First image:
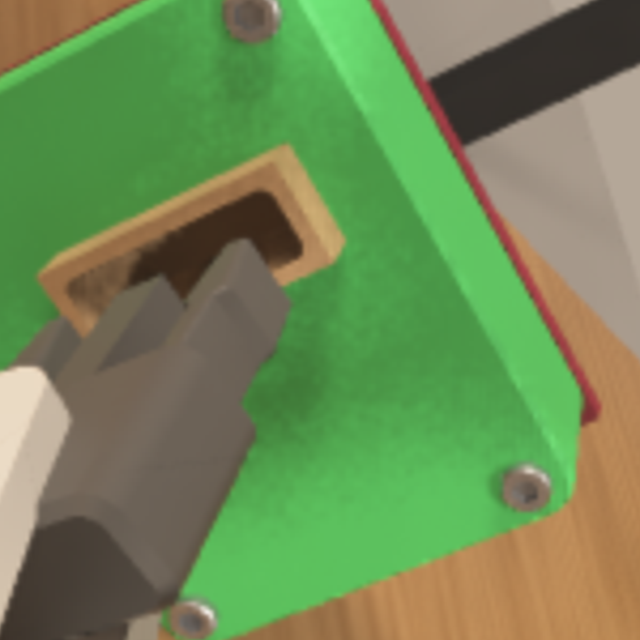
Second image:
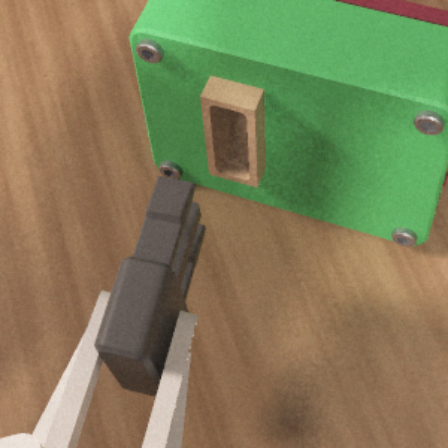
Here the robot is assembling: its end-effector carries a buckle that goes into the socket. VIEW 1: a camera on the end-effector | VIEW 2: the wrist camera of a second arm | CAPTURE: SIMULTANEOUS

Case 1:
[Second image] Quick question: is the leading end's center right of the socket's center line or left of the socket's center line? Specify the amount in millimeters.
Left, 4.1 mm
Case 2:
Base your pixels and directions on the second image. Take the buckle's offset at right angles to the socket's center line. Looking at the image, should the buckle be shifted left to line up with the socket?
No
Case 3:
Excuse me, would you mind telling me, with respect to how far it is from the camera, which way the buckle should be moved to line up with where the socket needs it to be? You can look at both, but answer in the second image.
Farther from the camera
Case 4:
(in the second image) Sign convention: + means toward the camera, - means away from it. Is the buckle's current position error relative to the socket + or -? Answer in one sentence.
The error is +.
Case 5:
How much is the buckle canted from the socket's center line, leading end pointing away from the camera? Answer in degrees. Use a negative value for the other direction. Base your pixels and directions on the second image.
-5
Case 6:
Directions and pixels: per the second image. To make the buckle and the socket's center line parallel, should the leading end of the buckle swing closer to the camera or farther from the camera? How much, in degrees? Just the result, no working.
Farther, 5°
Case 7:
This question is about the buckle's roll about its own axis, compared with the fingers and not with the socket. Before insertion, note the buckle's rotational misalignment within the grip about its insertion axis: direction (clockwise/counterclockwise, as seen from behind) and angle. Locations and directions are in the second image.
Counterclockwise, 10°
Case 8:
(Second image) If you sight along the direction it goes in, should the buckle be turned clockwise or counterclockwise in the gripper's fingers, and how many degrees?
Clockwise, 10 degrees
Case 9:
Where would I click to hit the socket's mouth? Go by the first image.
(183, 269)
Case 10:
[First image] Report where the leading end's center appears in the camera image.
(166, 314)
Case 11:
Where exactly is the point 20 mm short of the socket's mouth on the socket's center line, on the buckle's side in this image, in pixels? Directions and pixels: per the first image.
(116, 353)
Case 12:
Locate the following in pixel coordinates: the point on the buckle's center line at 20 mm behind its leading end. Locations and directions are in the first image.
(74, 454)
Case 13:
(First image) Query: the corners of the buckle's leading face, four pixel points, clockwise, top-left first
(43, 323), (246, 236), (294, 306), (93, 386)
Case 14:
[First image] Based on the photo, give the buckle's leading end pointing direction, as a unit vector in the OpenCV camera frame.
[0.13, -0.53, 0.84]
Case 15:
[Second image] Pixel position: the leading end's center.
(183, 204)
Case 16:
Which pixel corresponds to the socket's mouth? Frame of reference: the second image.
(230, 144)
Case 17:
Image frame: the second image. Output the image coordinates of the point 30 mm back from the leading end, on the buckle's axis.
(142, 341)
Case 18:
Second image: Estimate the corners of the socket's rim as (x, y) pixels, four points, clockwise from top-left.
(208, 104), (246, 114), (249, 181), (215, 171)
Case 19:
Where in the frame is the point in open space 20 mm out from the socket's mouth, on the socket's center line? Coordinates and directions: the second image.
(198, 216)
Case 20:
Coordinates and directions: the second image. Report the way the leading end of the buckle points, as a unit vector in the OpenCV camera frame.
[0.24, -0.86, 0.44]
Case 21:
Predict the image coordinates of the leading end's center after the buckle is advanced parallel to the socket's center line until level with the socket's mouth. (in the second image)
(220, 121)
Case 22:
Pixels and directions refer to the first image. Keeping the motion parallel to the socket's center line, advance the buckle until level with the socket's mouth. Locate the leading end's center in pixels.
(234, 225)
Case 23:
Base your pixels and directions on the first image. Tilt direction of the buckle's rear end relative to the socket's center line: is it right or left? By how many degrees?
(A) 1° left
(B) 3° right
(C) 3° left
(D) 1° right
C
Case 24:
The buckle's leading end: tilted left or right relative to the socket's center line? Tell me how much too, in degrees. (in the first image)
Right, 3°
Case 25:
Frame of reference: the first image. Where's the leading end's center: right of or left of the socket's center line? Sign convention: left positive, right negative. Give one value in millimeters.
-6.1
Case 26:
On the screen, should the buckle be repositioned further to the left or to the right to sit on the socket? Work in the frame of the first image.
It should be repositioned further to the left.
